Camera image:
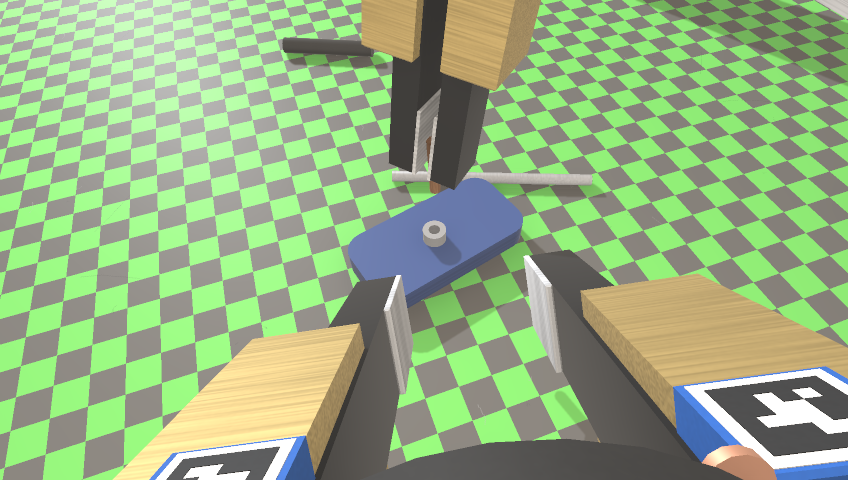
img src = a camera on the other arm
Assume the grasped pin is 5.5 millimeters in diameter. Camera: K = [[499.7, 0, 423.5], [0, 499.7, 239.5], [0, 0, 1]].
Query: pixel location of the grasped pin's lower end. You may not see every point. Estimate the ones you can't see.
(435, 189)

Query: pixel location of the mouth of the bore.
(434, 229)

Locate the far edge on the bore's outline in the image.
(434, 225)

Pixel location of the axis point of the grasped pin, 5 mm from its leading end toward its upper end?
(434, 182)

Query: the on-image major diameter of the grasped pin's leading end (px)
11

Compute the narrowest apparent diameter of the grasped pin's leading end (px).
8

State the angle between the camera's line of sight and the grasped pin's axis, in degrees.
44

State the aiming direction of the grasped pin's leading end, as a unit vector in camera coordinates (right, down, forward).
[0.06, 0.62, 0.78]

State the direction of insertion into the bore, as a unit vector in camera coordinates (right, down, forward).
[0.03, 0.61, 0.79]

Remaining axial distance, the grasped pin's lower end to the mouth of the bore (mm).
29.9 mm

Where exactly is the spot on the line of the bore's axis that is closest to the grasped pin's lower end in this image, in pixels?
(433, 192)

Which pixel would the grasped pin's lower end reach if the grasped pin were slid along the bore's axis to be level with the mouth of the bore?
(435, 227)

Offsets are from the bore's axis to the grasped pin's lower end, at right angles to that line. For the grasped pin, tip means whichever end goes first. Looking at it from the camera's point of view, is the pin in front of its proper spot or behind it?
behind

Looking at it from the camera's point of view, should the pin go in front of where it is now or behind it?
front

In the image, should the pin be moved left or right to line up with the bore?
Left

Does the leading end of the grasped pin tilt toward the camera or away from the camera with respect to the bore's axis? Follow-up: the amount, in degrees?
Can't tell exactly from this view: somewhere between 25° toward and 6° away. I'd look again from closer, or from another side.

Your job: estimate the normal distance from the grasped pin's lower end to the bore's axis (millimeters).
2.0
